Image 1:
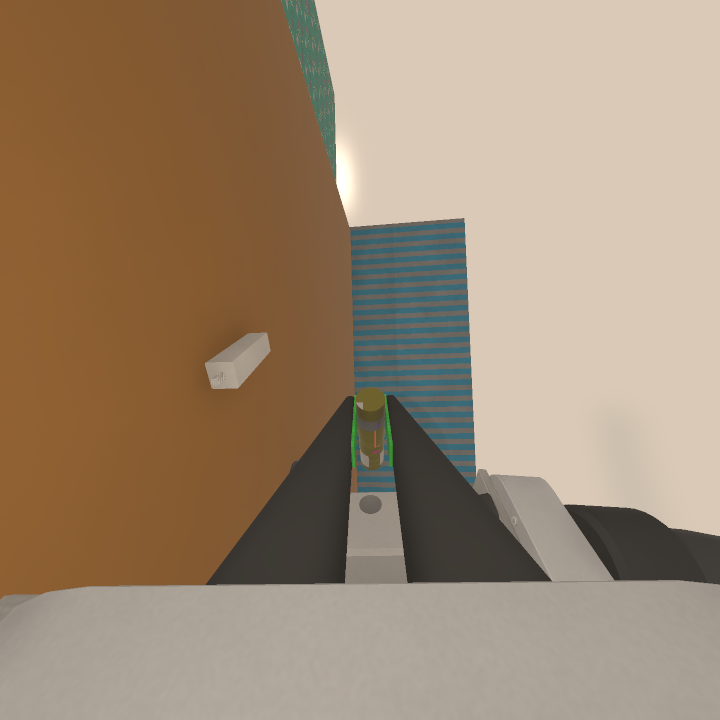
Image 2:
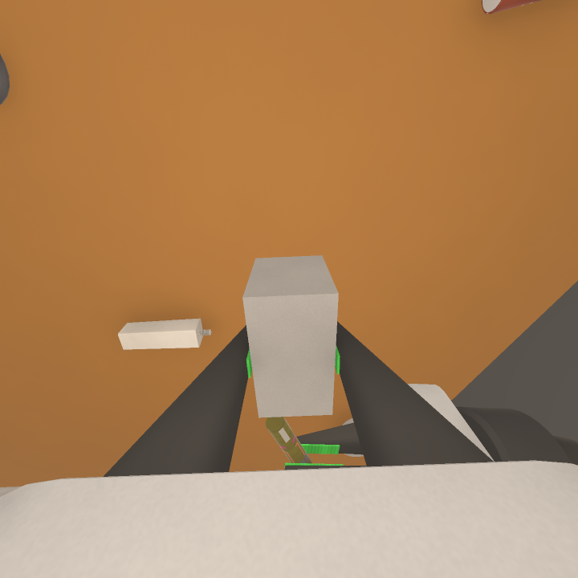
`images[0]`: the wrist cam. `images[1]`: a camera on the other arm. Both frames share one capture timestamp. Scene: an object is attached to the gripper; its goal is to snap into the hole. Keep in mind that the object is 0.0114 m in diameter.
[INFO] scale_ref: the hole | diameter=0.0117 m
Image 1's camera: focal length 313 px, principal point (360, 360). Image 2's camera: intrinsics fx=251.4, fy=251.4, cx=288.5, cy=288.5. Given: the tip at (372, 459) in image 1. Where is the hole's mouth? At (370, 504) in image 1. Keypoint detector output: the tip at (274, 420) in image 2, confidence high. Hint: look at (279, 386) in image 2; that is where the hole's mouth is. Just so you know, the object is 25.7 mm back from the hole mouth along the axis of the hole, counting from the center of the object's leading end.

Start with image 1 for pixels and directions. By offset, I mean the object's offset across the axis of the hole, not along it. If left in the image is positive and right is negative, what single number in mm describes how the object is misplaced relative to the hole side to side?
-1.6 mm
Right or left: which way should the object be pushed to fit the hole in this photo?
It should be pushed to the left.
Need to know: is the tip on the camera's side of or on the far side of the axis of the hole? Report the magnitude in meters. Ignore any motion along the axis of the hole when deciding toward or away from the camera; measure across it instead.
far side, 0.0047 m
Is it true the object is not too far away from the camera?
No
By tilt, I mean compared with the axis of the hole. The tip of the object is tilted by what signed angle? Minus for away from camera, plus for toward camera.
-21°
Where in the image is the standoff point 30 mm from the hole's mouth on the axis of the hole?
(368, 459)
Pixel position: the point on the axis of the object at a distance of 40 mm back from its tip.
(370, 413)
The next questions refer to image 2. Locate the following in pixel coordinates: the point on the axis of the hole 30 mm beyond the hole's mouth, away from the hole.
(282, 422)
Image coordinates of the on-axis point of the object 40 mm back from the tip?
(299, 458)
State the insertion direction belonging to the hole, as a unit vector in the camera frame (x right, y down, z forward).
[-0.04, -0.90, -0.43]
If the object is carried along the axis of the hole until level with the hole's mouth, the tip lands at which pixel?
(271, 388)
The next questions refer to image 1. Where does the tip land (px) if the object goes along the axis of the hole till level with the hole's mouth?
(373, 496)
